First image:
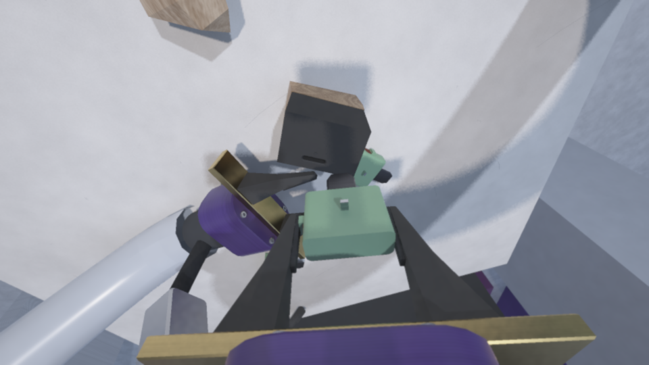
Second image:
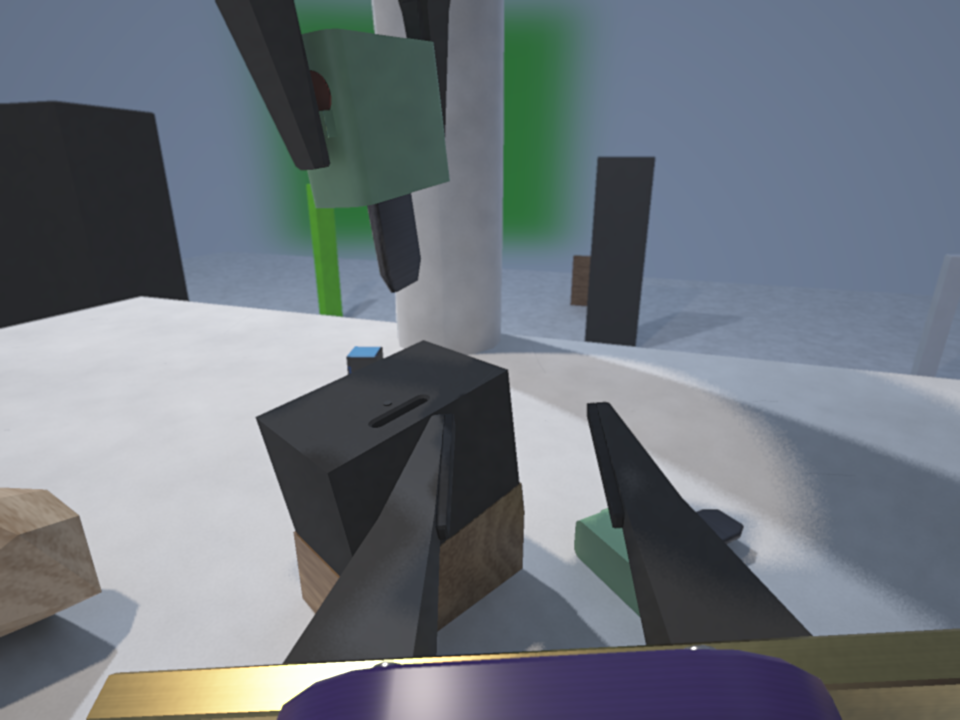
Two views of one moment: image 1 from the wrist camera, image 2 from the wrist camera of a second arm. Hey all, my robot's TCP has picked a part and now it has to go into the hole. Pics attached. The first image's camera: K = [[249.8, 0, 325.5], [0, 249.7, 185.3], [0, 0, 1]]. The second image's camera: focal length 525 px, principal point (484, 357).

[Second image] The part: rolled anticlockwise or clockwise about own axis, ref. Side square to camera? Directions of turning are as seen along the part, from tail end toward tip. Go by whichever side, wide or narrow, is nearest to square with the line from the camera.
clockwise
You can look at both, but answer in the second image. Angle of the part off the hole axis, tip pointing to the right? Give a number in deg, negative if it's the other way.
-1
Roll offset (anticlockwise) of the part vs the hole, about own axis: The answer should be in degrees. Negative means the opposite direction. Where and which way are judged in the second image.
20
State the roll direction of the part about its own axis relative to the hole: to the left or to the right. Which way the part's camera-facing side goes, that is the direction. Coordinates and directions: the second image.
right
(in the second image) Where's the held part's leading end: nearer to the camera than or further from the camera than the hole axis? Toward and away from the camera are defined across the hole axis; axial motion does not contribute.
further
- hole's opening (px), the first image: (314, 160)
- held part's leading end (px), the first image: (339, 174)
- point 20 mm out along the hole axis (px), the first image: (312, 177)
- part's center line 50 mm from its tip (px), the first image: (348, 245)
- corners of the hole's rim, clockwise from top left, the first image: (302, 155), (325, 160), (324, 164), (301, 159)
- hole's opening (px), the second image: (400, 410)
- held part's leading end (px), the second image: (404, 286)
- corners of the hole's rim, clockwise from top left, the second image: (368, 423), (421, 394), (429, 398), (376, 427)
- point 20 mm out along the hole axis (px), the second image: (383, 331)
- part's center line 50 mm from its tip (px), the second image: (364, 47)
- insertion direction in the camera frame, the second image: [0.11, 0.90, 0.43]
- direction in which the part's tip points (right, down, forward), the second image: [0.10, 0.91, 0.41]
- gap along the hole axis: 24.9 mm
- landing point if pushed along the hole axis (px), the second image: (421, 376)
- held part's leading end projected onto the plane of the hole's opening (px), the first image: (337, 152)
